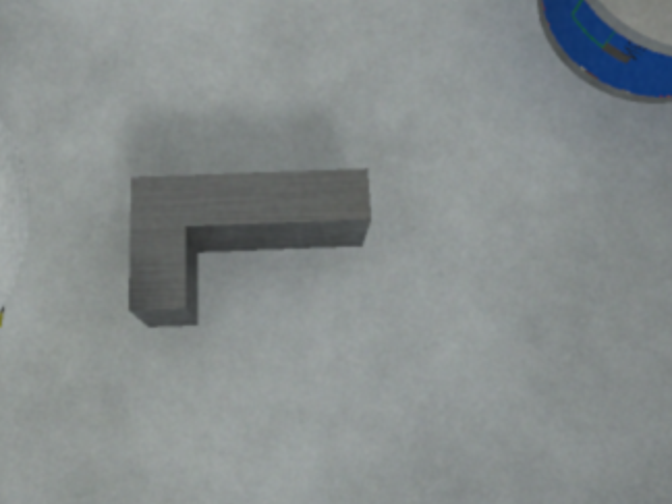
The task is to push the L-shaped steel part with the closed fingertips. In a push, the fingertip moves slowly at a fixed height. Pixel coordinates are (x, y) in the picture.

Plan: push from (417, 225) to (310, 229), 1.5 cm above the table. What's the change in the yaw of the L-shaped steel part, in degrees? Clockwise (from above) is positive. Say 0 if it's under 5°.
0
